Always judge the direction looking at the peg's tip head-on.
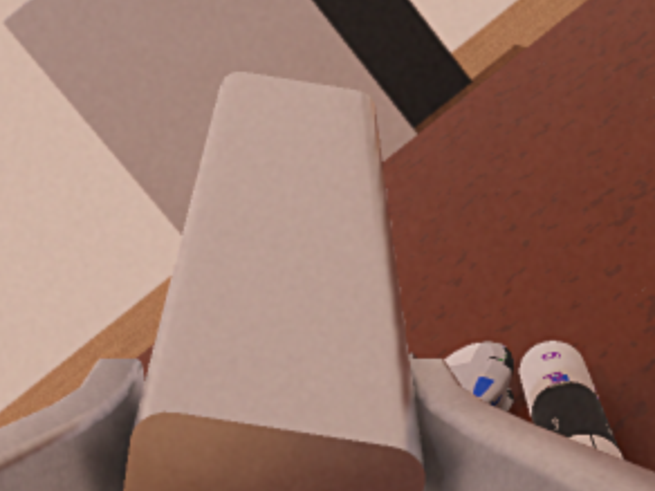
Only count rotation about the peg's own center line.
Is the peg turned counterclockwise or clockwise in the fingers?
Counterclockwise
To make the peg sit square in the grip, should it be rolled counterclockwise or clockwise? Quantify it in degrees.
9° clockwise
